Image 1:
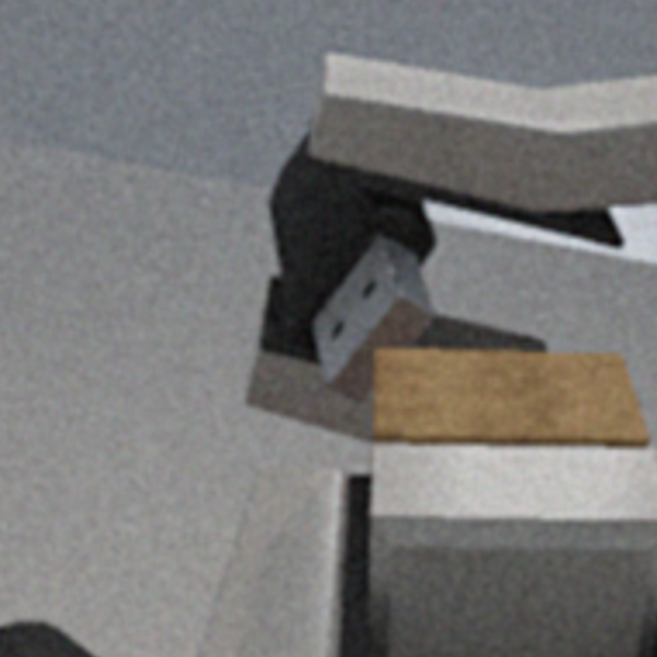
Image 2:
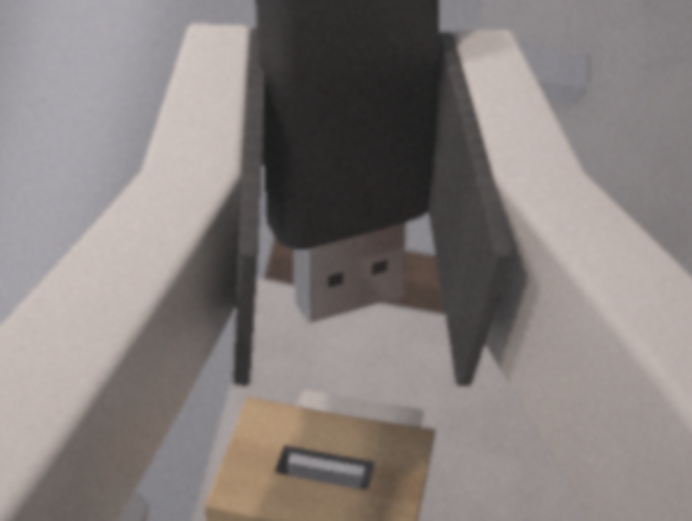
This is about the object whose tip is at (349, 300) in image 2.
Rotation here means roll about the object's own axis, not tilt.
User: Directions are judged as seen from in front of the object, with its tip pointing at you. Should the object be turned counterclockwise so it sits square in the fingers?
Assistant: yes
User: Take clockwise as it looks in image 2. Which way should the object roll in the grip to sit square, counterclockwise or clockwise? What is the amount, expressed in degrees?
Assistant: clockwise, 20.2°
